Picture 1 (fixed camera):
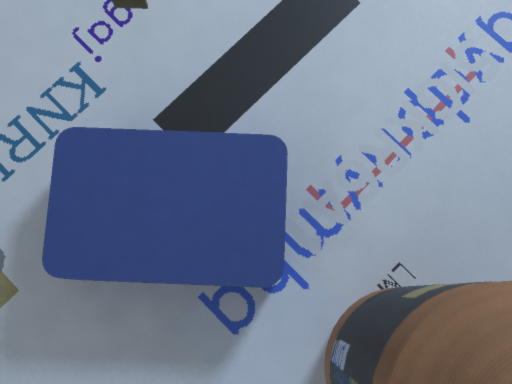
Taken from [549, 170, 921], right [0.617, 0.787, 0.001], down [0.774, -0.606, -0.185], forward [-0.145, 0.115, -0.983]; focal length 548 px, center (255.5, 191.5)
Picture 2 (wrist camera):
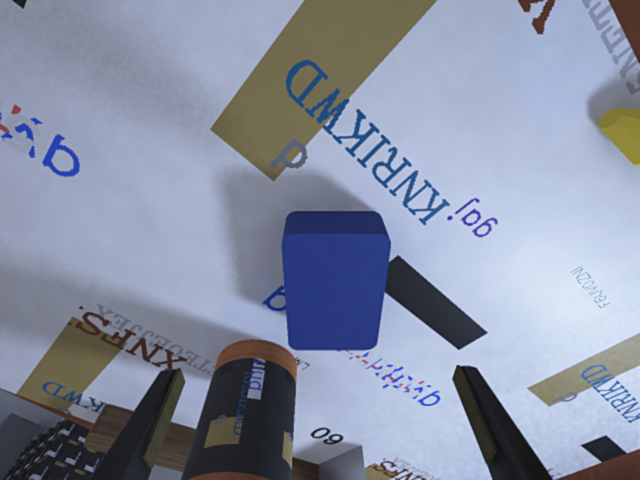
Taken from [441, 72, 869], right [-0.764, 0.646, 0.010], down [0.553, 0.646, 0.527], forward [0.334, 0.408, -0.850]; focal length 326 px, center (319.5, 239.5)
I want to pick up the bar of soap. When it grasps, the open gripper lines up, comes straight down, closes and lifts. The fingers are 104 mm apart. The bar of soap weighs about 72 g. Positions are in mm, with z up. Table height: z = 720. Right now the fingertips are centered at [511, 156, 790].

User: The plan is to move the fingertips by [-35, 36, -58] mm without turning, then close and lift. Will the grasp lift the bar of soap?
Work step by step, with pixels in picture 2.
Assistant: Open fingertips: [314, 287] and [505, 285]
Their height above the table: 12 mm
Way in: a finger hits the bar of soap at [312, 306].
Answer: No.

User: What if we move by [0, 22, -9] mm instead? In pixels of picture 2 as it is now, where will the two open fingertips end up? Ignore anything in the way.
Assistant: [231, 380] and [470, 377]

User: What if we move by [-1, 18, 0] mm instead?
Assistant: [220, 394] and [476, 391]

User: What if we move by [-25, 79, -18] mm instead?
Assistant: [354, 398] and [560, 396]

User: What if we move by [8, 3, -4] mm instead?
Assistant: [179, 376] and [434, 374]
